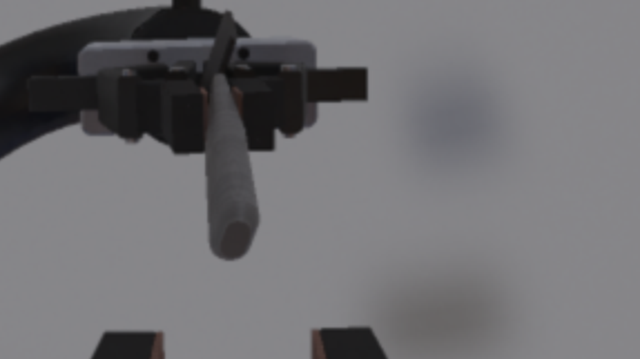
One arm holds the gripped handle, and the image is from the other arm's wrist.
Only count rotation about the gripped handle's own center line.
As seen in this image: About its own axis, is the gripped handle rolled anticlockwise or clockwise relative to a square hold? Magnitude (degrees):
Clockwise, 19°
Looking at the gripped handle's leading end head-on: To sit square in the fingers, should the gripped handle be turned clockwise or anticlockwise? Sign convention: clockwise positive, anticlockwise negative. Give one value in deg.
-19
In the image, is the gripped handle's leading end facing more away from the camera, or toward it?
Toward
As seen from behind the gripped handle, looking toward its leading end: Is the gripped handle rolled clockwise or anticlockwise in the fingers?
Anticlockwise
